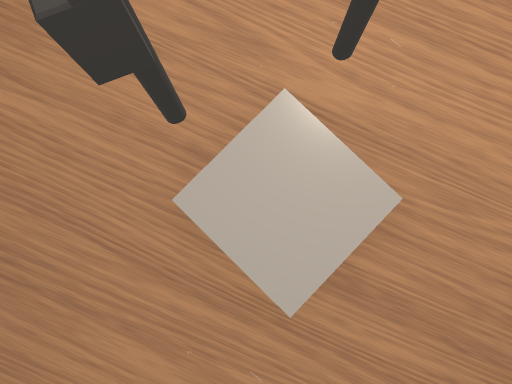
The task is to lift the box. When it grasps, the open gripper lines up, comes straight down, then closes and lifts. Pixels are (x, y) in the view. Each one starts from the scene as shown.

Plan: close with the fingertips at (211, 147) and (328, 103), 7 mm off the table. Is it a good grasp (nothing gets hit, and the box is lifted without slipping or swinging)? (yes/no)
no

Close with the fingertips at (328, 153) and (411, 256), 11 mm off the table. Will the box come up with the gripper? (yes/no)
no
